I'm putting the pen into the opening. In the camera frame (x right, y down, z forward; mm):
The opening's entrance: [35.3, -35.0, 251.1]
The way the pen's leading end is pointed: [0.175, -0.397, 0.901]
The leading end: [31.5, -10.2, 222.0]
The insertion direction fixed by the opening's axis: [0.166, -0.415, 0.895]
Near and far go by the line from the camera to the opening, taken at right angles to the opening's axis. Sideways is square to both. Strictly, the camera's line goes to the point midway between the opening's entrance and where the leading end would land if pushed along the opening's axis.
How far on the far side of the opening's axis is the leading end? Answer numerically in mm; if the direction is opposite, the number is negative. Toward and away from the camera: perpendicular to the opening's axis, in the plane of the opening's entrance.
10.1

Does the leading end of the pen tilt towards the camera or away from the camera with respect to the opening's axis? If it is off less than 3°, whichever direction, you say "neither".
neither

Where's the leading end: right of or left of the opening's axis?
Right

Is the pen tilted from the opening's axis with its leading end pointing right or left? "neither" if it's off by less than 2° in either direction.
neither
